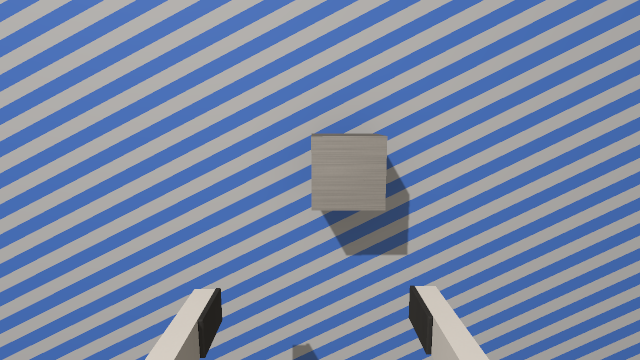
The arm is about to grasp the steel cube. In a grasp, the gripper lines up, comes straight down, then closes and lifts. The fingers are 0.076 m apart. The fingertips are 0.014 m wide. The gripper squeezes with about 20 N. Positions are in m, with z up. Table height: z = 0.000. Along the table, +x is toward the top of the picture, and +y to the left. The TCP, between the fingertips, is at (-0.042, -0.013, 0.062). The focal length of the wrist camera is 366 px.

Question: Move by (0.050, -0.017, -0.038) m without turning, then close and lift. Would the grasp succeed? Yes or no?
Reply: Yes

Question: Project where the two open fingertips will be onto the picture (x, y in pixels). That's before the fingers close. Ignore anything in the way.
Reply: (271, 169) and (426, 168)

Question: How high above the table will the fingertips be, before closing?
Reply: 0.023 m
